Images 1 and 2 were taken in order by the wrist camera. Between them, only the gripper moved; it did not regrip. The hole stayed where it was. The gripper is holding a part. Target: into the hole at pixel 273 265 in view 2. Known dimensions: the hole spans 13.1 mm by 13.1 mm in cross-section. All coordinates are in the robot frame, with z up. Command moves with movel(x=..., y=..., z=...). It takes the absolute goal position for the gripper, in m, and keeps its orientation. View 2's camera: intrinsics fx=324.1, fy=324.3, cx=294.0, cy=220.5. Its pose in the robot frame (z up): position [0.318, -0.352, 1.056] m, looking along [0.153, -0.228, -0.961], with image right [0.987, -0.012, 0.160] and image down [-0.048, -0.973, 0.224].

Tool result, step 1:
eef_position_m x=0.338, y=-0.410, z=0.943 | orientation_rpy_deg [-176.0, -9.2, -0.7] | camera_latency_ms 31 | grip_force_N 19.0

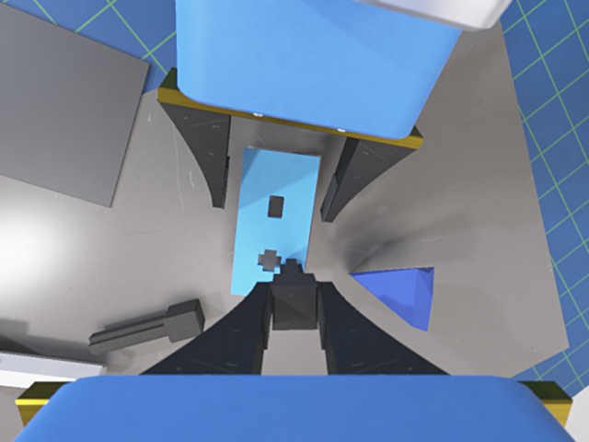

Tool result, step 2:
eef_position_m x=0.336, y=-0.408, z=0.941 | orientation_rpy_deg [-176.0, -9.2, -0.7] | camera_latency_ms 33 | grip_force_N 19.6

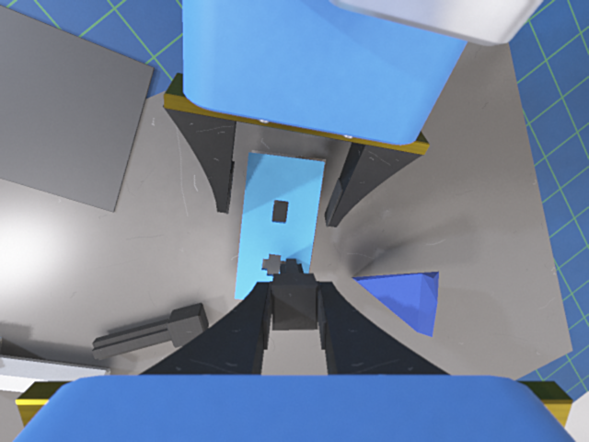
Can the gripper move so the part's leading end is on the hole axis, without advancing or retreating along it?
movel(x=0.327, y=-0.406, z=0.940)

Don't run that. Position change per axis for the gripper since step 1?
x=-0.002, y=0.002, z=-0.002
